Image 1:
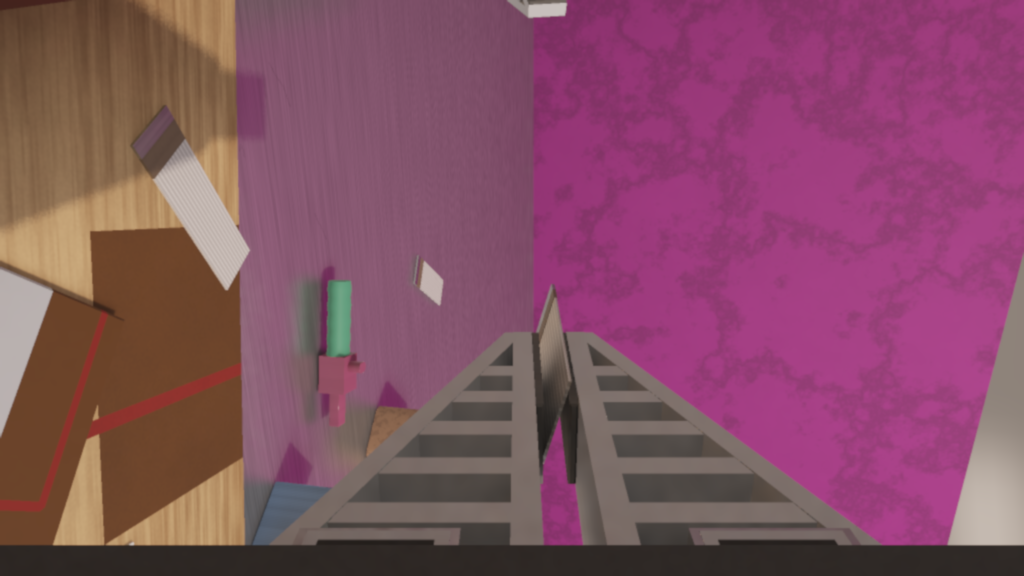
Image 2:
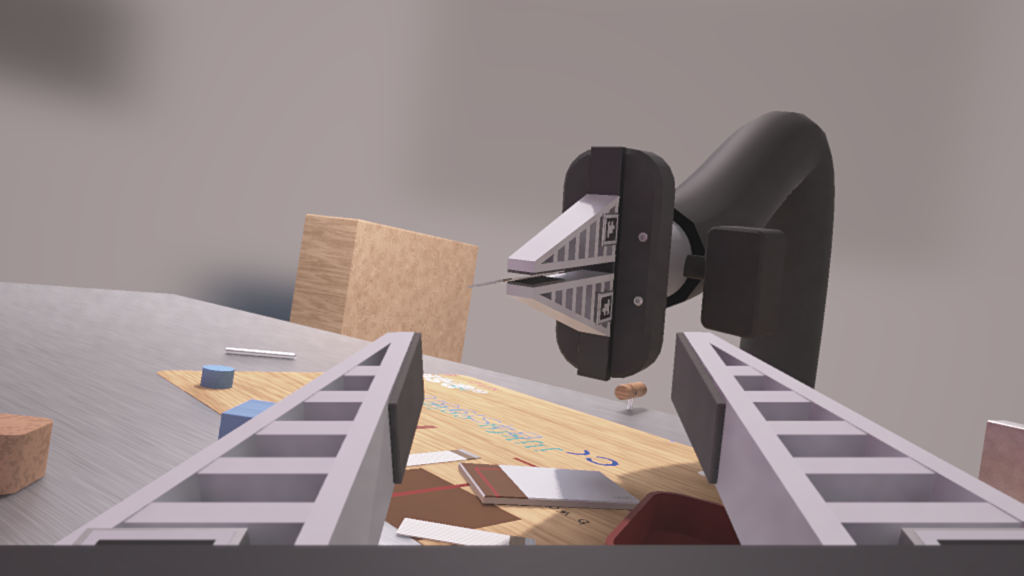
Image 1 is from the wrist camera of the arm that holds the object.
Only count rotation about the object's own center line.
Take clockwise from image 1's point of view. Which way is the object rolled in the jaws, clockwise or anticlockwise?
clockwise

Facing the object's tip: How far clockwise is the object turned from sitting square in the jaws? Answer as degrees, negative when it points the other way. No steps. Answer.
-16

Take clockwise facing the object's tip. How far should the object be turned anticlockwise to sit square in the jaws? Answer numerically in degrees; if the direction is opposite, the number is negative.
-16

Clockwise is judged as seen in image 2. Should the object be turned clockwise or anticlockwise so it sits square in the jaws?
clockwise

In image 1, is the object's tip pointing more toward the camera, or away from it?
away
